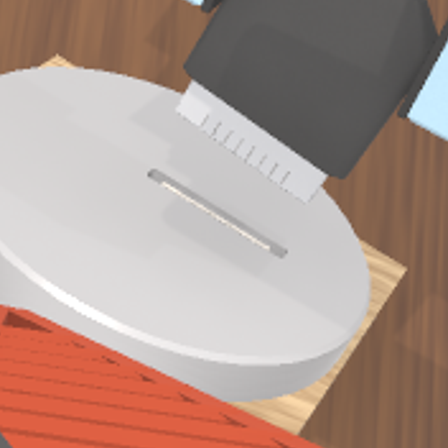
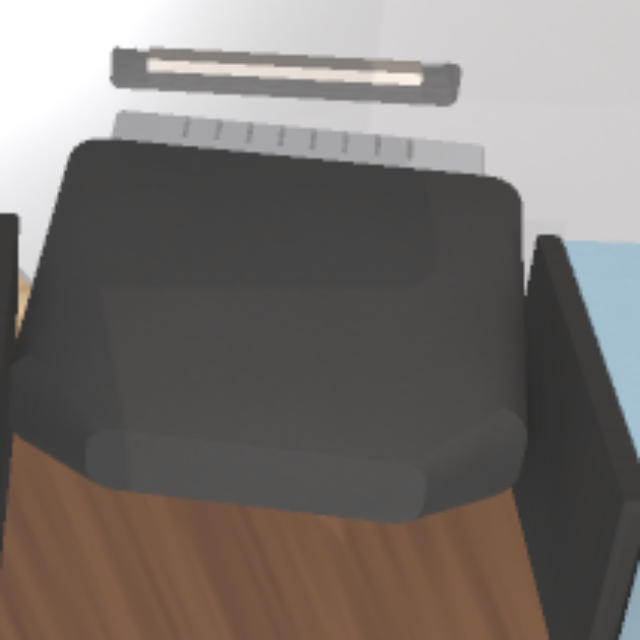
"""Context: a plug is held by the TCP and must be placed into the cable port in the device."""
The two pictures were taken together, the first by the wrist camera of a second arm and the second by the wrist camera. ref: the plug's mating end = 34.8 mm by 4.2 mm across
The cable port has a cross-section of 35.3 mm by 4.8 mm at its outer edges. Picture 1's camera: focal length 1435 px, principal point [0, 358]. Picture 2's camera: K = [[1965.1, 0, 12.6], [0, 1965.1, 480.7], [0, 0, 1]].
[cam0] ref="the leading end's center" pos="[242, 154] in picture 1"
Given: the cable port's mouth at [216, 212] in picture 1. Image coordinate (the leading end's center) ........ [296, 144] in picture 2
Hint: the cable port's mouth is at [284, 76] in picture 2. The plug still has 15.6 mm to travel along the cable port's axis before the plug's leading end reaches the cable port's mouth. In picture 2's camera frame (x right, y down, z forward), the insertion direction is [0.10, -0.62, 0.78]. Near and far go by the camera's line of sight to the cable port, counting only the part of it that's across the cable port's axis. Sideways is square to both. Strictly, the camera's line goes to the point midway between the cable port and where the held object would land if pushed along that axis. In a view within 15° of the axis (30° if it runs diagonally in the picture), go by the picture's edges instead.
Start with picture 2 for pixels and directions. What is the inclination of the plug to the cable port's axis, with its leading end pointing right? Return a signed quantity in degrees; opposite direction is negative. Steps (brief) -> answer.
Leading end at [296, 144]
30 mm back along its center line: [271, 337]
If it were straight, that would be at [303, 318]
The difference has a component of 32.3 px left
At about 12.04 px/mm, that's 32.3 / 12.04 = 2.7 mm
Its tail end leans asin(2.7 / 30) = 5° that way, so its leading end points right
Answer: 5
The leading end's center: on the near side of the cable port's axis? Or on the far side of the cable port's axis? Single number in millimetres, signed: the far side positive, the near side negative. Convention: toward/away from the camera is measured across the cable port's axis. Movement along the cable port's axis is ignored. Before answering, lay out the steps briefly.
Picture 2: leading end at [296, 144], cable port at [284, 76]
Picture 1: leading end at [242, 154], cable port at [216, 212]
Let g be the gap along the axis, d the offset away from picture 2's camera, and s the offset to the right in picture 2
s ≈ 1.0 mm
In picture 2 it looks 6.5 mm out along the axis: 0.45 g + 0.89 d = 6.5
In picture 1 it looks 13.3 mm out along the axis: 0.87 g + 0.5 d + 0.01 s = 13.3
Solving: g = 15.6 mm, d = -0.6 mm
Answer: -0.6
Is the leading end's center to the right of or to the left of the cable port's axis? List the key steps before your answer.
Leading end at [296, 144], cable port at [284, 76]
Gap along the axis ≈ 15.6 mm
Pushed straight in, it lands at [294, 70]
Its miss has a component of 10.0 px right
Scale that way ≈ 9.94 px/mm
Offset = 10.0 / 9.94 = 1.0 mm
Answer: right
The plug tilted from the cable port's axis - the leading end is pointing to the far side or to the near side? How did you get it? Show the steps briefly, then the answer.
If it were straight, the plug would be seen about 28° from end-on
It's seen about 32° from end-on
Its tail end leans 32 - 28 = 4° to the far side, so its leading end points to the near side
Answer: near side
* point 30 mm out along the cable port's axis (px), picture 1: [276, 100]
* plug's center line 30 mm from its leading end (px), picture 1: [319, 38]
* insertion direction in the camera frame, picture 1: [-0.32, 0.71, 0.63]
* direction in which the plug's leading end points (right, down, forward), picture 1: [-0.42, 0.70, 0.58]
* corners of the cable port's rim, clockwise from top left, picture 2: [111, 45], [463, 63], [456, 107], [109, 88]
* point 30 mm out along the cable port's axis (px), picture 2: [288, 227]
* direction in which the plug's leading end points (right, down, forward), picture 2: [0.18, -0.67, 0.73]
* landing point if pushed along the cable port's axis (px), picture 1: [212, 211]
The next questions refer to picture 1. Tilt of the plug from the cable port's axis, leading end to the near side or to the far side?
near side
